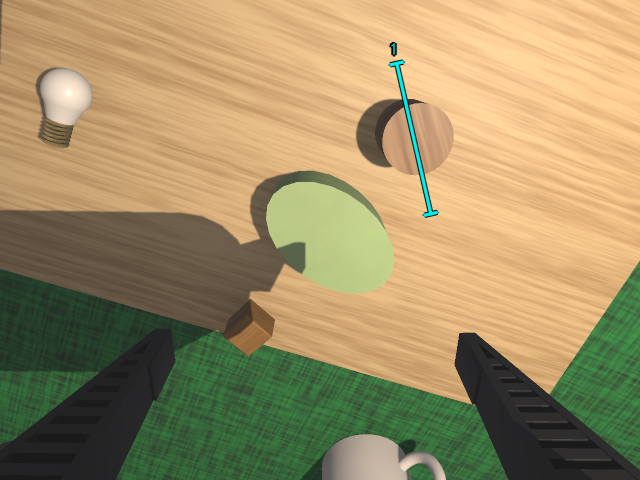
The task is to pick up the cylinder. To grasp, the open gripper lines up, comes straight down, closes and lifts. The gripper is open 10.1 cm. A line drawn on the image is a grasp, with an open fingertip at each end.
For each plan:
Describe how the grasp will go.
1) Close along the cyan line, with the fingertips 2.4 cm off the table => It's held firmly, and lifts cleanly.
